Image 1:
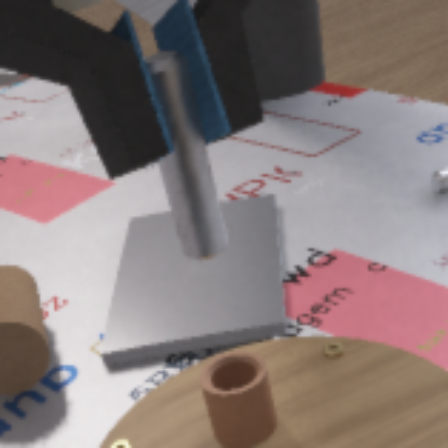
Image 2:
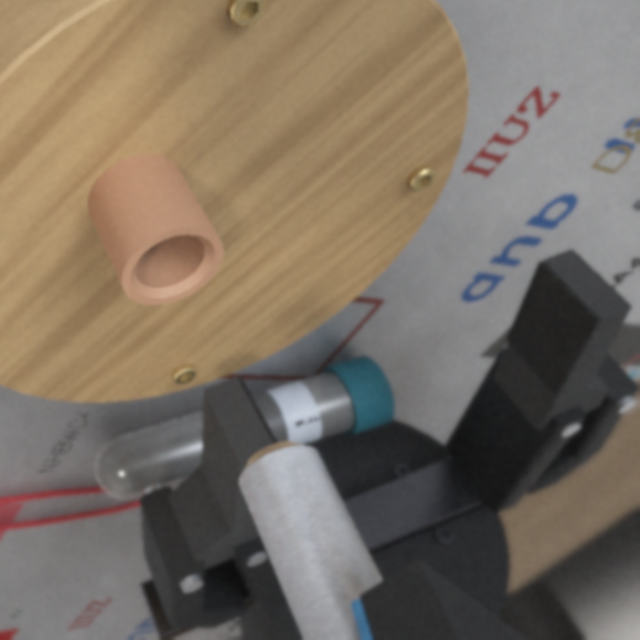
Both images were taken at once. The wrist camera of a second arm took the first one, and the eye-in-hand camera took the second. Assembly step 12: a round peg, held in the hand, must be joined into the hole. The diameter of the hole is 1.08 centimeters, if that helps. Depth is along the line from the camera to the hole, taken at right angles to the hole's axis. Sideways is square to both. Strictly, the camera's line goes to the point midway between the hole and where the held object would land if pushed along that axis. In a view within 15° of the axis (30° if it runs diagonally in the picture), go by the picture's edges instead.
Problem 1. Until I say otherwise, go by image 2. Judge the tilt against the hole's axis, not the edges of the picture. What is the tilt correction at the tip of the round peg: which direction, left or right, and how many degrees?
Left, 3°
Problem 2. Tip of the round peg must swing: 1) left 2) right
1
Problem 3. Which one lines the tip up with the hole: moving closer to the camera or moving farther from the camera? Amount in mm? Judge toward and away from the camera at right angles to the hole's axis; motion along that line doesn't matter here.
farther, 0.1 mm
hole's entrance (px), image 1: x=232, y=372
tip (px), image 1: x=206, y=252
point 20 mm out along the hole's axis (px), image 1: x=216, y=299
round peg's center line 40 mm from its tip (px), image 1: x=161, y=69
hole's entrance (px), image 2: x=173, y=267
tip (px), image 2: x=273, y=457
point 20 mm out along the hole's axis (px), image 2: x=230, y=378
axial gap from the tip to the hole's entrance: 31.7 mm
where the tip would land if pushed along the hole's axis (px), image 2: x=173, y=266
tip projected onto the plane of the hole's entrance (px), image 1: x=233, y=371
